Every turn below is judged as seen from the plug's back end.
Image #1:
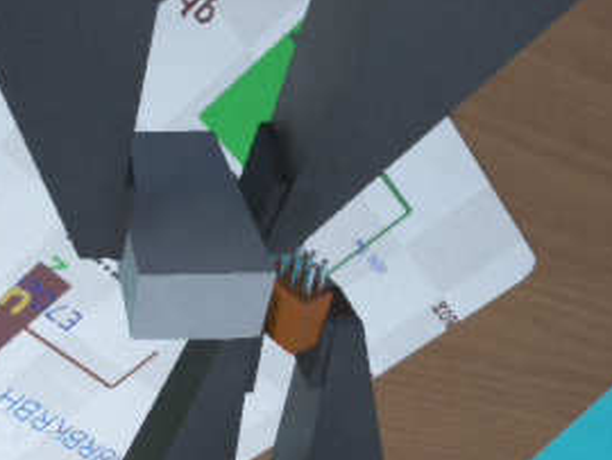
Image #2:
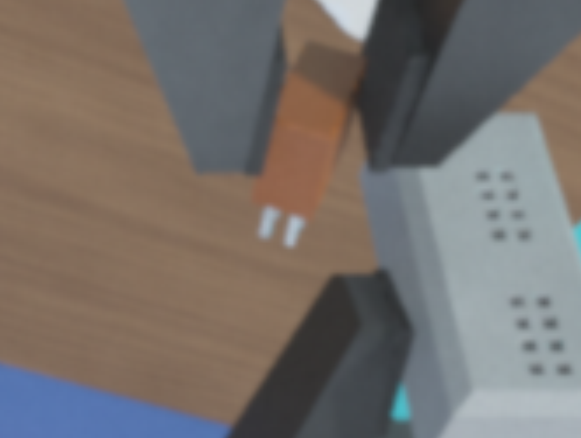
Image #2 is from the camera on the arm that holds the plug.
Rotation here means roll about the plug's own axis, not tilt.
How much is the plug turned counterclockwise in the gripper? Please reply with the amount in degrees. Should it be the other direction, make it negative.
-26
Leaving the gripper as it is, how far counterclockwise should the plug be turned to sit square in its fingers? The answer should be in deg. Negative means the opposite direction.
+26
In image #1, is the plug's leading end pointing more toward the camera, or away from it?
toward
